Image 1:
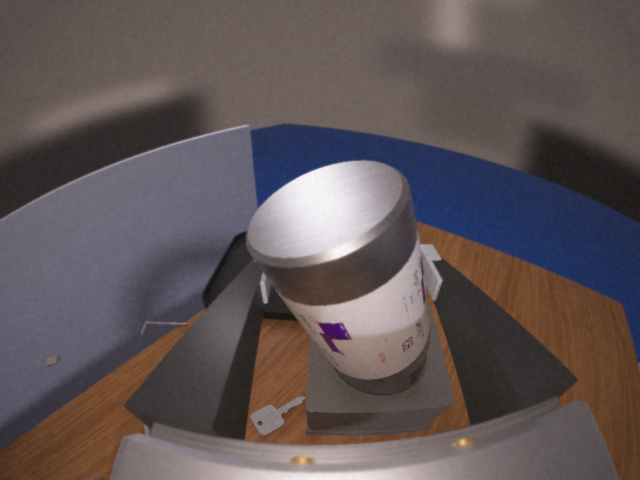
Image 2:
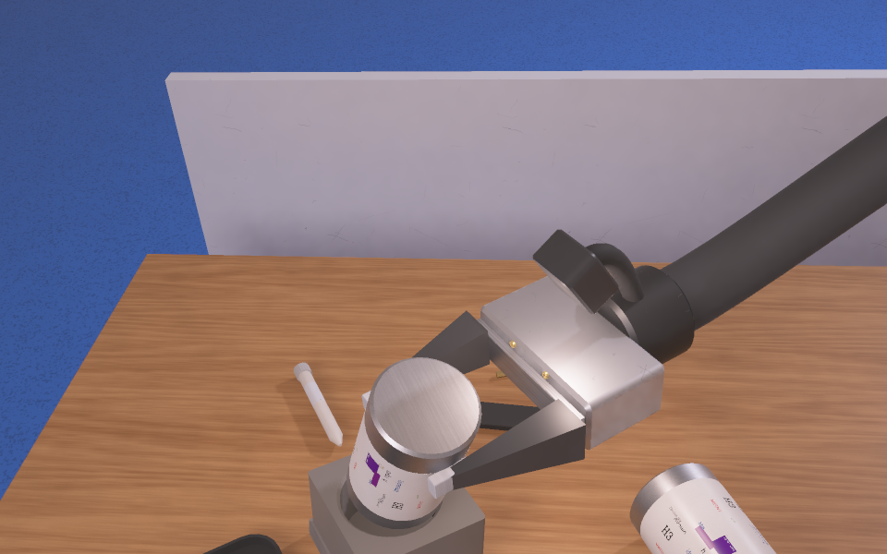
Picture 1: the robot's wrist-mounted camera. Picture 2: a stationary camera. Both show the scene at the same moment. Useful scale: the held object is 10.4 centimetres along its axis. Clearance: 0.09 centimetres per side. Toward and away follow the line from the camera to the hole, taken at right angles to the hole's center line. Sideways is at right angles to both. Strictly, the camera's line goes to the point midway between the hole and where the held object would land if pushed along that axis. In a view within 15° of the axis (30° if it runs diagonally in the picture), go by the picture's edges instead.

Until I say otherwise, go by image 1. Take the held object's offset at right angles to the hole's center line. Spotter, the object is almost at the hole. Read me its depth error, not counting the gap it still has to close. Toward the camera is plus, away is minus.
+3 mm

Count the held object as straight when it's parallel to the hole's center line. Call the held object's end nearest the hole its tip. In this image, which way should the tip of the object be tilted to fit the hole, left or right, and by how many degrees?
Left, 18.5 degrees

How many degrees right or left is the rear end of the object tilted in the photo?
18.5° left.

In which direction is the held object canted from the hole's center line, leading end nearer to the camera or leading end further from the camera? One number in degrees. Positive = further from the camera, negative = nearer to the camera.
9.2

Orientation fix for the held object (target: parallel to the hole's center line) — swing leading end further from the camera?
No
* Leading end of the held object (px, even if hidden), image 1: [379, 340]
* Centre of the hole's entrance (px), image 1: [380, 347]
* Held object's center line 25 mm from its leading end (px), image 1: [370, 319]
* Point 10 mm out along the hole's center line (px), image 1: [383, 339]
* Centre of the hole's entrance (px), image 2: [390, 493]
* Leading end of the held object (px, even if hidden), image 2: [395, 482]
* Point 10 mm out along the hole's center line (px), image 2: [389, 483]
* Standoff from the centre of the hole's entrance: 13 mm
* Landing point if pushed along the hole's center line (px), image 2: [395, 496]
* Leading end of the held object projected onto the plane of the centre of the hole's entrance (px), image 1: [375, 350]

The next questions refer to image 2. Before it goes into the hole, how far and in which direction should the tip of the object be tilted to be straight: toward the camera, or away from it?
18.0° toward the camera

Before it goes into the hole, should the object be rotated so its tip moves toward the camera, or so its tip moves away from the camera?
It should be rotated so its tip moves toward the camera.
